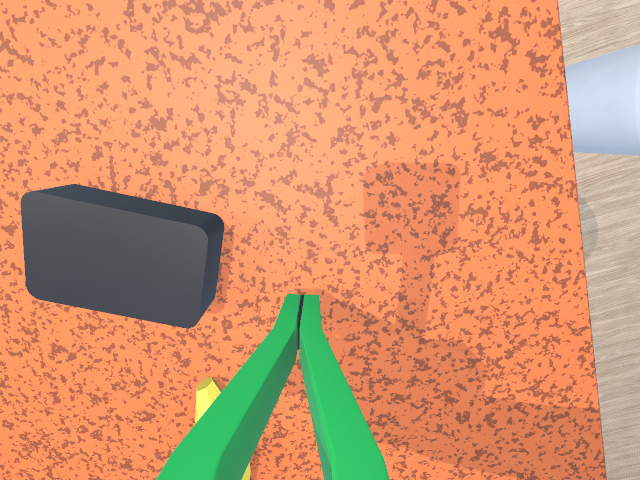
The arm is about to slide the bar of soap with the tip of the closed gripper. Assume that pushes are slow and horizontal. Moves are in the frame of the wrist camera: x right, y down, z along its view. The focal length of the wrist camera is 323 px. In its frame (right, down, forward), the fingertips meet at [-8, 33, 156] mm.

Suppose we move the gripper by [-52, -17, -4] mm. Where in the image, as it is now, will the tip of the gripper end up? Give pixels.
[191, 275]

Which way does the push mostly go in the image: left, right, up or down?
left

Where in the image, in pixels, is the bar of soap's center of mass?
[129, 255]

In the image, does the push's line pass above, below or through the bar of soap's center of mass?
Through it

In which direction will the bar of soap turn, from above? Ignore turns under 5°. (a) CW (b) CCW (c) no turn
c
